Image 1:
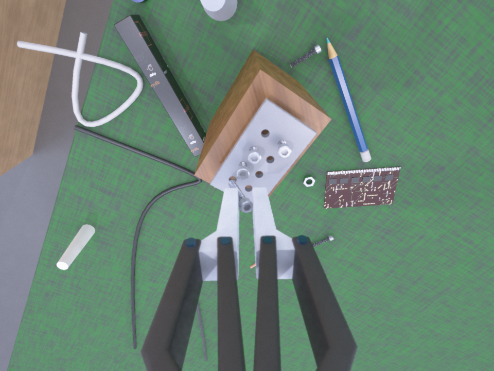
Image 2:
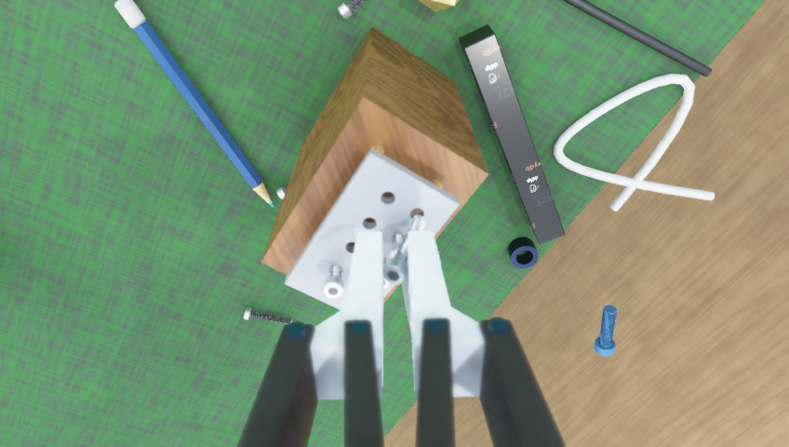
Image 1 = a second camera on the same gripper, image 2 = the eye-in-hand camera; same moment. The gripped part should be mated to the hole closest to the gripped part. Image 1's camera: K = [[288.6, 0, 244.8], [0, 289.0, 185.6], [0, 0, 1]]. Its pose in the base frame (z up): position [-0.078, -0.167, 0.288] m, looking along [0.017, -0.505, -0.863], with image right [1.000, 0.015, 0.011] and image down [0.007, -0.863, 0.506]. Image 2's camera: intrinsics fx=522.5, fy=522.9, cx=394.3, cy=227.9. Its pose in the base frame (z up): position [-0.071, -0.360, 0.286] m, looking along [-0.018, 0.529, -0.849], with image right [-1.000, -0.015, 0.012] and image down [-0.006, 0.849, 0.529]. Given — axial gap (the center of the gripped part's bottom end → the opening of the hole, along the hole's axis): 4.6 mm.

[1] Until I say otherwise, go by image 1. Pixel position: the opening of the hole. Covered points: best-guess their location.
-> [232, 179]
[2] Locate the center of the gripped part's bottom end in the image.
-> [231, 183]
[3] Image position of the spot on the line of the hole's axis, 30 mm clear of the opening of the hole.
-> [231, 204]
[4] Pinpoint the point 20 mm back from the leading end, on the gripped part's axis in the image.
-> [240, 197]
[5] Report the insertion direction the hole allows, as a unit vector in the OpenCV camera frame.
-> [-0.01, -0.51, 0.86]
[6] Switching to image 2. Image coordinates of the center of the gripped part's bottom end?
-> [419, 220]
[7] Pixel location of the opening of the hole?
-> [417, 214]
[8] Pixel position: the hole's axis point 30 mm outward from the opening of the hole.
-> [421, 261]
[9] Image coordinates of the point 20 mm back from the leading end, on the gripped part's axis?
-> [404, 252]
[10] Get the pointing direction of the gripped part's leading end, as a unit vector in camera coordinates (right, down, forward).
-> [0.29, -0.55, 0.78]
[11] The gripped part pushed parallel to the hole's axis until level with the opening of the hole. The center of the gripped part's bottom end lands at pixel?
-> [418, 214]
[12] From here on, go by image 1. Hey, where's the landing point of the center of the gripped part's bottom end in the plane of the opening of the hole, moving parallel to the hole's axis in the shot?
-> [231, 179]
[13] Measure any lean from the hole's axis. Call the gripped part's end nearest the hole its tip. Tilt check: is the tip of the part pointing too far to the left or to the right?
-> left
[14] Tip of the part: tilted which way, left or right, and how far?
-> 17° to the left
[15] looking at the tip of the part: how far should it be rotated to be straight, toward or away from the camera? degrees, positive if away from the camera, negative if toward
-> -4°
